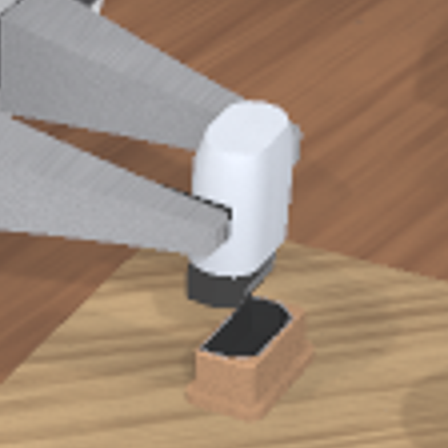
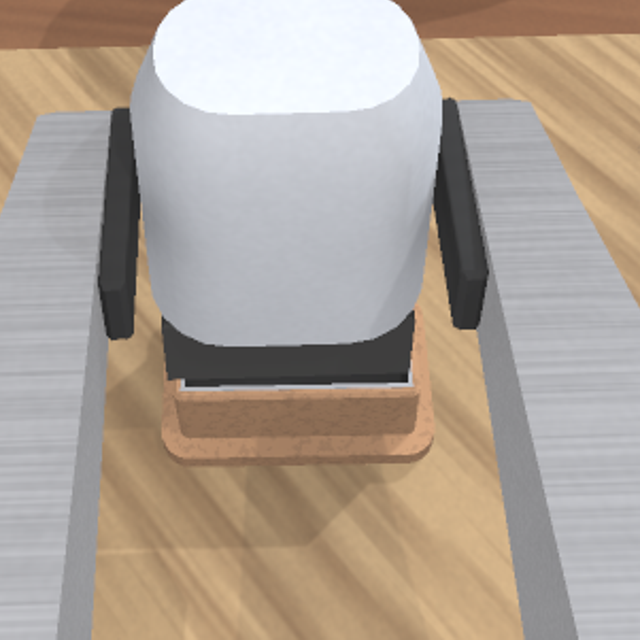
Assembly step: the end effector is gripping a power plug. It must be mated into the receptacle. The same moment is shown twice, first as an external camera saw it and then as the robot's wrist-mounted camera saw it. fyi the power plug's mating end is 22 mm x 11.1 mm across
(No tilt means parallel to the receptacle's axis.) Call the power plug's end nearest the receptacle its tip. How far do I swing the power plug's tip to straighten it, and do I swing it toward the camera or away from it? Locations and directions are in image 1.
4°, toward the camera
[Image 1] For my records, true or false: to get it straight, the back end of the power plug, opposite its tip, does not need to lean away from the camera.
False
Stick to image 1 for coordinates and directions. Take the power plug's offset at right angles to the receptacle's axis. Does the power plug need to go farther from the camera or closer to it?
Closer to the camera, by 2.7 mm.
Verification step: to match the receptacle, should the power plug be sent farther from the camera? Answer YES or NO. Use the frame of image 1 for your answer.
NO
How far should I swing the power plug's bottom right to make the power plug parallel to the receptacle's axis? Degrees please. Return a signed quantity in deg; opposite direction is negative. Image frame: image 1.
5
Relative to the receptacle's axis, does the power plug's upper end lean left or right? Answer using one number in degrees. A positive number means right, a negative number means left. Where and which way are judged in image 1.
5
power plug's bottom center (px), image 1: (233, 279)
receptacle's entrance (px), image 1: (250, 329)
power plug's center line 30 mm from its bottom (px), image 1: (243, 160)
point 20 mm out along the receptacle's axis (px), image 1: (249, 248)
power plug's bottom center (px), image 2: (285, 322)
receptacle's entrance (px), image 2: (294, 330)
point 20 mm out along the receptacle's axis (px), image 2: (291, 232)
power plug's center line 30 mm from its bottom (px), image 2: (286, 115)
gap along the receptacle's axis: 10.6 mm
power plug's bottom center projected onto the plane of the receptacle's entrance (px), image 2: (287, 370)
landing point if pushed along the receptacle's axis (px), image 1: (234, 322)
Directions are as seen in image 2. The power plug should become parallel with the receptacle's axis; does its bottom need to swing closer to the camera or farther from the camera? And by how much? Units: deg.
farther, 6°
